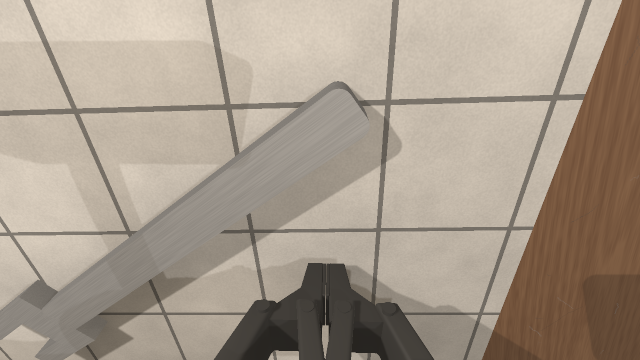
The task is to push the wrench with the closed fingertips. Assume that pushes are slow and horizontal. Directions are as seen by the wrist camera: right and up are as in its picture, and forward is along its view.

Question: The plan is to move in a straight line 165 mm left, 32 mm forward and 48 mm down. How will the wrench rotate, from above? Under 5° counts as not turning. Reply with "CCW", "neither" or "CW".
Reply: CW
